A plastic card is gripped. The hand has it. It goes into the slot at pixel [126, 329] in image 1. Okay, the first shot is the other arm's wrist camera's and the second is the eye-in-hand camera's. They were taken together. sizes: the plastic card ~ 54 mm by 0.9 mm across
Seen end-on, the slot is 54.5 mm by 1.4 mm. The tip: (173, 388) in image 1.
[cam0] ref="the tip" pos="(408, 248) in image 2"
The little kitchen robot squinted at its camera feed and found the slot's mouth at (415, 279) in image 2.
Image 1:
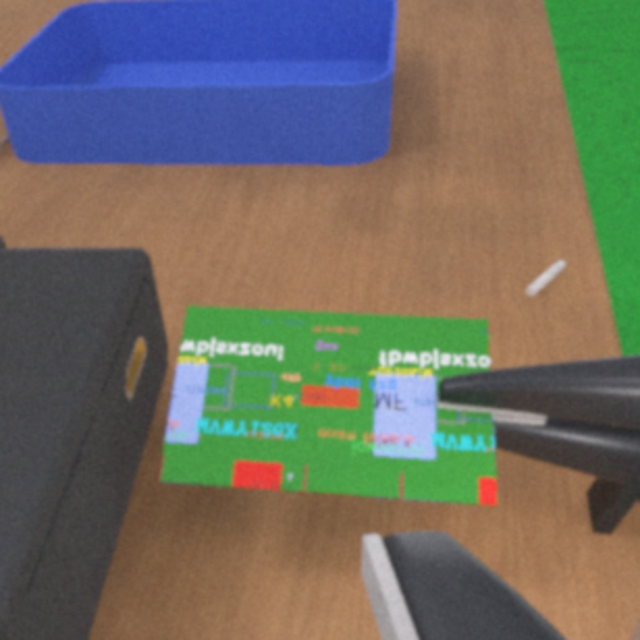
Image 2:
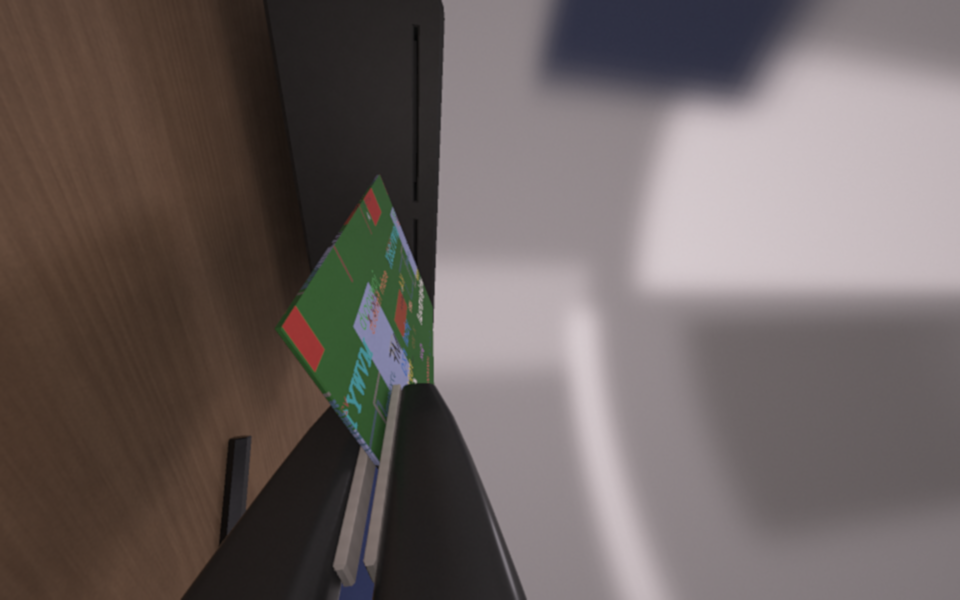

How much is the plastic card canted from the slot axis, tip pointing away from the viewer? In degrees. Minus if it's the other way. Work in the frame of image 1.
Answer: -1

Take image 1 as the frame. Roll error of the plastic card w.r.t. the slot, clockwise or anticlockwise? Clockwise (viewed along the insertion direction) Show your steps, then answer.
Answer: Across its tip, its midline runs from (159, 476) to (186, 310)
Matched to the slot, that would run from (153, 459) to (190, 330)
So it's rolled about 20° anticlockwise
=> Anticlockwise

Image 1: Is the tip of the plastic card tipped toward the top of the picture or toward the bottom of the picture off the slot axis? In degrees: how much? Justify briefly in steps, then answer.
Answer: Tip at (173, 388)
50 mm back along its center line: (355, 399)
If it were straight, that would be at (356, 392)
The difference has a component of 6.7 px toward the bottom of the picture
At about 3.71 px/mm, that's 6.7 / 3.71 = 1.8 mm
Its tail end leans asin(1.8 / 50) = 2° that way, so its tip points toward the top of the picture
=> Up, 2°

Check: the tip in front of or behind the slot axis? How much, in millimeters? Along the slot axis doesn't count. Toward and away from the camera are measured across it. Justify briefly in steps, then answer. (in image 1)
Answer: Image 1: tip at (173, 388), slot at (126, 329)
Image 2: tip at (408, 248), slot at (415, 279)
Let g be the gap along the axis, d the offset away from image 1's camera, and s the offset downward in image 1
s ≈ 16.9 mm
In image 1 it looks 12.8 mm out along the axis: 0.95 g + 0.3 d - 0.01 s = 12.8
In image 2 it looks -2.3 mm across the axis (right is positive): -0.68 d - 0.73 s = -2.3
Solving: g = 18.3 mm, d = -14.8 mm
=> In front, 14.8 mm

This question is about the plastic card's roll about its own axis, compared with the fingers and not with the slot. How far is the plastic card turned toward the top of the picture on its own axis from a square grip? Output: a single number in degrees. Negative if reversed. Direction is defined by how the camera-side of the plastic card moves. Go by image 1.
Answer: -12
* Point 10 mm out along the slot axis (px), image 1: (159, 329)
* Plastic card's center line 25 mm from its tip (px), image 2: (403, 280)
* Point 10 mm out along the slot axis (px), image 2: (415, 290)
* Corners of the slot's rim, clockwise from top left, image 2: (413, 222), (417, 222), (416, 327), (413, 327)
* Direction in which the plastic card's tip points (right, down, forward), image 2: [-0.13, -0.51, 0.85]
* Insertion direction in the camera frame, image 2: [-0.17, -0.52, 0.84]
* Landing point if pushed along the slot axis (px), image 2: (408, 231)
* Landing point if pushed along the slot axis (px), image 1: (109, 387)

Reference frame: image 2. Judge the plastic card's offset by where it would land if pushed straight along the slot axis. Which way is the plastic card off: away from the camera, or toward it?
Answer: toward

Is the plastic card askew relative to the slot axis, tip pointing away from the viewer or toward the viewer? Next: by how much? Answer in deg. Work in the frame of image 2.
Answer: 0°
